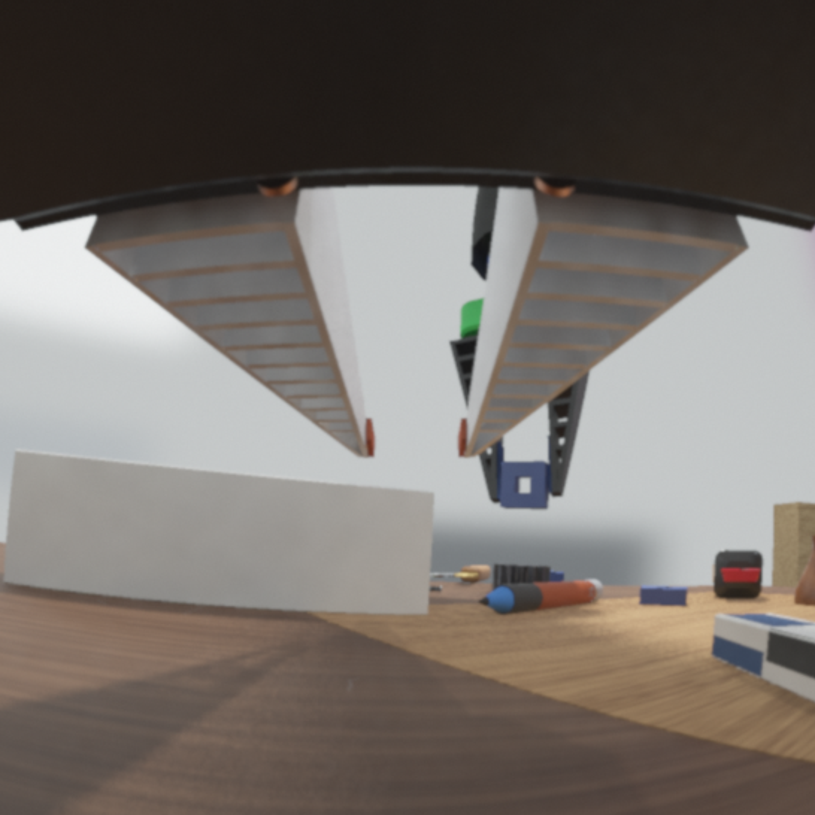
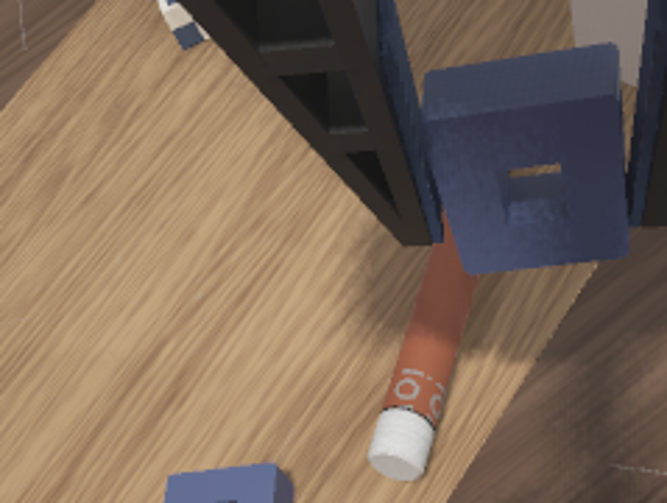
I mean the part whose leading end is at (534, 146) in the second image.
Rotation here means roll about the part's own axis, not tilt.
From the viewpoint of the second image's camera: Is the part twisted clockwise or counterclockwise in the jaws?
Counterclockwise
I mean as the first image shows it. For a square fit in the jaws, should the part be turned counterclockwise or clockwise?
Counterclockwise
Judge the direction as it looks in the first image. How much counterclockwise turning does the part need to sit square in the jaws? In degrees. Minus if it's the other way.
7
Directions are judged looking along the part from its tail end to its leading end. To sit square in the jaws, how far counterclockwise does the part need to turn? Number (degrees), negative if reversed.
-7
